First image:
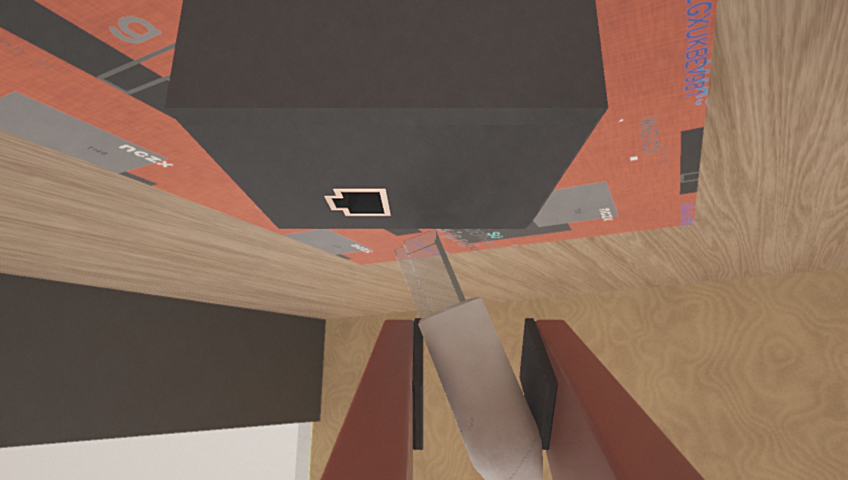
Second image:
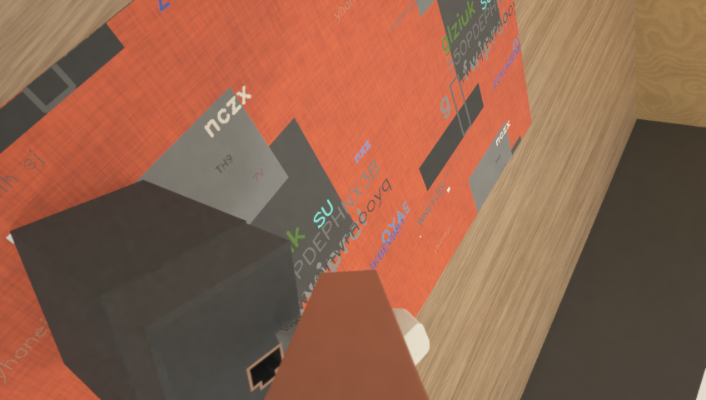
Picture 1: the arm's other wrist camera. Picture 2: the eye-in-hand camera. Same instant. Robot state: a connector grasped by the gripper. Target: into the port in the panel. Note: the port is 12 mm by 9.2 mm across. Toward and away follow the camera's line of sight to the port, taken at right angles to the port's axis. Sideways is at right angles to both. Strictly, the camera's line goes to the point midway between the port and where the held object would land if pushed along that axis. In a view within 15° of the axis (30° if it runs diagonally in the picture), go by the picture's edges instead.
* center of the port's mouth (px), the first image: (364, 203)
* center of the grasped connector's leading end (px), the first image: (420, 242)
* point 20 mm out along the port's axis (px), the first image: (360, 309)
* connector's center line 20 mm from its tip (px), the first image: (458, 336)
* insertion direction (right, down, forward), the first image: [0.00, -0.96, 0.28]
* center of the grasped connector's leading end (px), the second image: (293, 332)
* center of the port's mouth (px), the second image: (266, 366)
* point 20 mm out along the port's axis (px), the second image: (313, 396)
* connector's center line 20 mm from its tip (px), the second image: (337, 337)
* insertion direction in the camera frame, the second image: [-0.77, -0.23, 0.60]
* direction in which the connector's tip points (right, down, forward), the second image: [-0.68, 0.11, 0.72]
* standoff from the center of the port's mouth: 5 mm
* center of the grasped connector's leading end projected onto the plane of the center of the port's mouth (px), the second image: (280, 325)
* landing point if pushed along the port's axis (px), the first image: (420, 216)
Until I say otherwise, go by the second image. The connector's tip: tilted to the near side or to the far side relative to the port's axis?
far side
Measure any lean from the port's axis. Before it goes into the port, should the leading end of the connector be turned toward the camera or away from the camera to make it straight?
toward
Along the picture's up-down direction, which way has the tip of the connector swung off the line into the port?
Downward
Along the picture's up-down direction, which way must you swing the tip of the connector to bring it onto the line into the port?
Upward
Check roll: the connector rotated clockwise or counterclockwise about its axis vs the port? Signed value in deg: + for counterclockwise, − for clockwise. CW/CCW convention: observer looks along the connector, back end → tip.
+1.7
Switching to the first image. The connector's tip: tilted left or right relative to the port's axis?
left
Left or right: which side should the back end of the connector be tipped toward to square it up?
Left
